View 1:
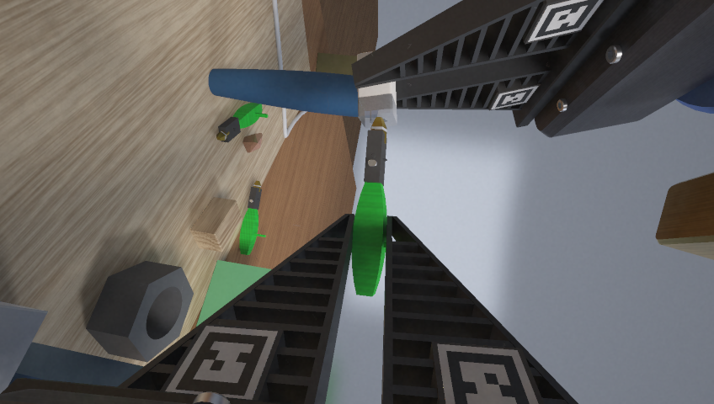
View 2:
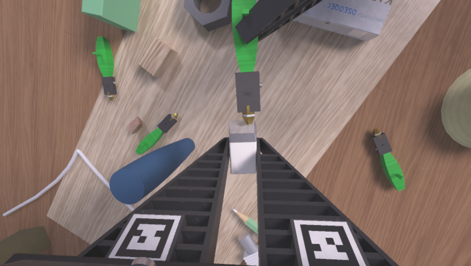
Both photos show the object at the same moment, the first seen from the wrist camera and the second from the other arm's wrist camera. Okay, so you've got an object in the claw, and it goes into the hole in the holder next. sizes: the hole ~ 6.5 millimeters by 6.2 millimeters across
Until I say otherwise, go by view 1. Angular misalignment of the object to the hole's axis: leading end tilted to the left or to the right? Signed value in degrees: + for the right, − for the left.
5.7
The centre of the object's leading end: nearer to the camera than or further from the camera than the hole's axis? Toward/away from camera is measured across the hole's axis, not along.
Nearer
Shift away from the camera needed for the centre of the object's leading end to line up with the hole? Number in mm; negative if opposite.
3
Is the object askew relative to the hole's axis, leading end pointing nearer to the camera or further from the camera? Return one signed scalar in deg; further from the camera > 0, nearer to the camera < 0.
-2.8
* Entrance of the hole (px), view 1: (378, 121)
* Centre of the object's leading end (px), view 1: (378, 118)
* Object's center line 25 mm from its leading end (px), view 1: (373, 187)
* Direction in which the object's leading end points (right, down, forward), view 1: [0.08, -0.99, 0.08]
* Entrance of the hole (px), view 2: (242, 123)
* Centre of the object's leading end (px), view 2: (249, 123)
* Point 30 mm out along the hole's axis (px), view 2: (240, 58)
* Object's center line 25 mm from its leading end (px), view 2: (246, 69)
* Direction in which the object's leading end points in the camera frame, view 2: [0.06, 0.97, 0.25]
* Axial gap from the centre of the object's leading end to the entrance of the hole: 0 mm
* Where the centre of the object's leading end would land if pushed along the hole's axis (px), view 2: (249, 124)
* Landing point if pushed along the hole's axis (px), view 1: (378, 117)
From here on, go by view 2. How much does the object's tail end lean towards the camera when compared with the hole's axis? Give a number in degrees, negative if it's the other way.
-6.0
